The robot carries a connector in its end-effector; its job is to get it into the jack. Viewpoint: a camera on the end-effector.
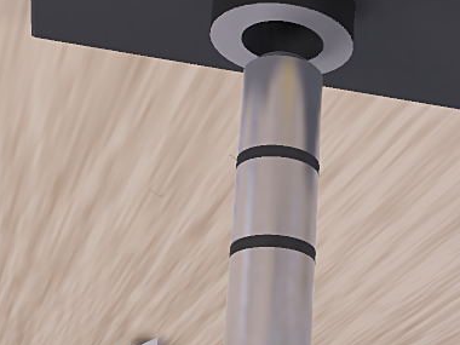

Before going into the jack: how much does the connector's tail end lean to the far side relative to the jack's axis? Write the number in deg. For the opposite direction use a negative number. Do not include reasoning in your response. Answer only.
-1
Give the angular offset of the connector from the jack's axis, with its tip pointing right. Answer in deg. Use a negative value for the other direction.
0
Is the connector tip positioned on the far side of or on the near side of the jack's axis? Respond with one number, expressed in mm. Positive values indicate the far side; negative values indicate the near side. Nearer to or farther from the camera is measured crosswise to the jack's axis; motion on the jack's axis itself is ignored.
0.6
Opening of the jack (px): (282, 42)
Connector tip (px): (284, 66)
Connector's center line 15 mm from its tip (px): (274, 232)
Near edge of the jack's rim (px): (284, 20)
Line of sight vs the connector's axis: 59°
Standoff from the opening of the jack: 1.9 mm
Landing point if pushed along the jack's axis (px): (285, 45)
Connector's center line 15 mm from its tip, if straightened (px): (275, 233)
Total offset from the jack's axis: 0.6 mm
